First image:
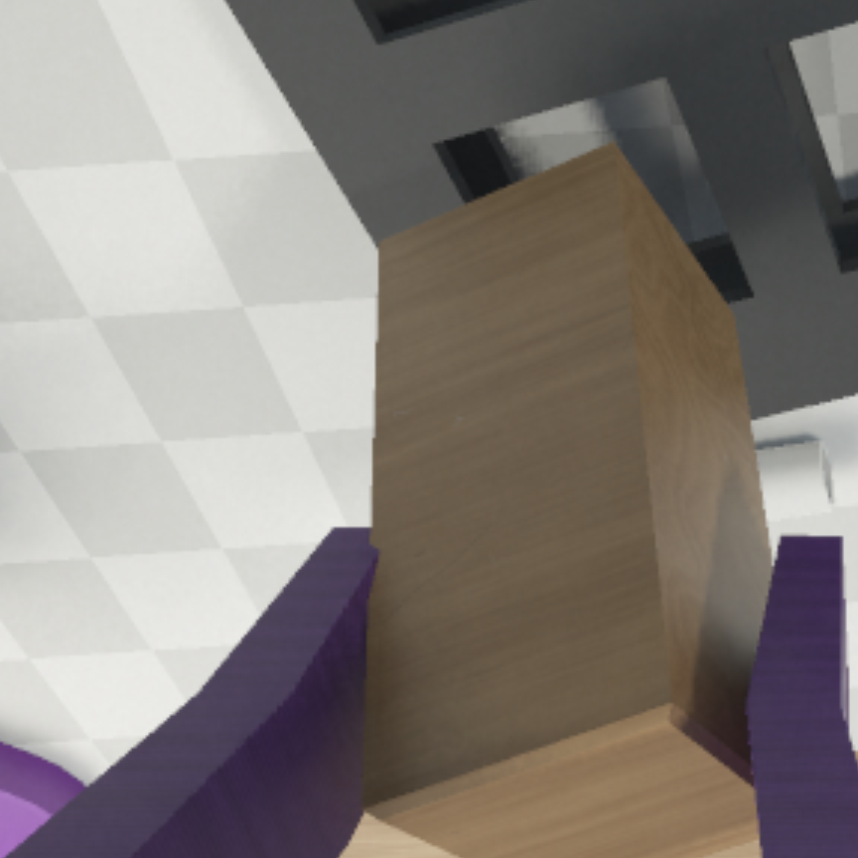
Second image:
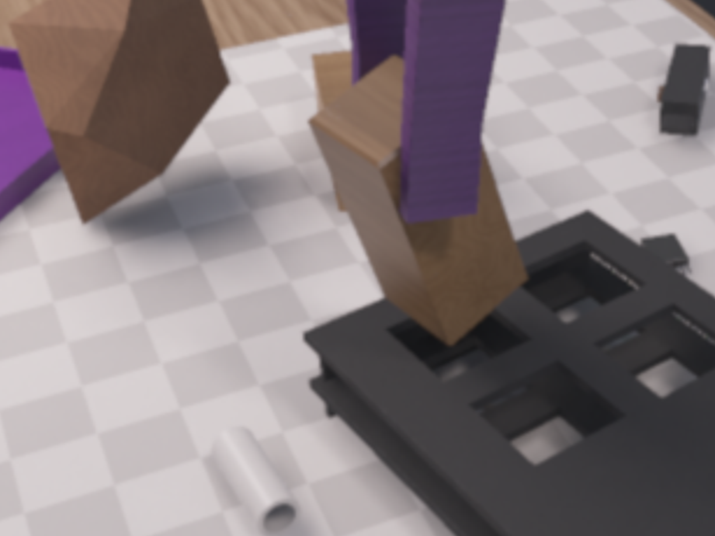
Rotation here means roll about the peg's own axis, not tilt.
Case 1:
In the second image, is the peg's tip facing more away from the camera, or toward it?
Away

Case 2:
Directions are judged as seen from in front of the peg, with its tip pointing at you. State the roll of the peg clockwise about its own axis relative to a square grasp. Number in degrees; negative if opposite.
18

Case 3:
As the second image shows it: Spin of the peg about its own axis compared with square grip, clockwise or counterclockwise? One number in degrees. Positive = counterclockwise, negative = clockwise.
18

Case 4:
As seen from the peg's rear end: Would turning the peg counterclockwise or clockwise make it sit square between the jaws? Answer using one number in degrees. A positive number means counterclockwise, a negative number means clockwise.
-18

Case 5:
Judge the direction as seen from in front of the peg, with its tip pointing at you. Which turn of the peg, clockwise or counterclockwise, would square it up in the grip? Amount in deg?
18 degrees counterclockwise
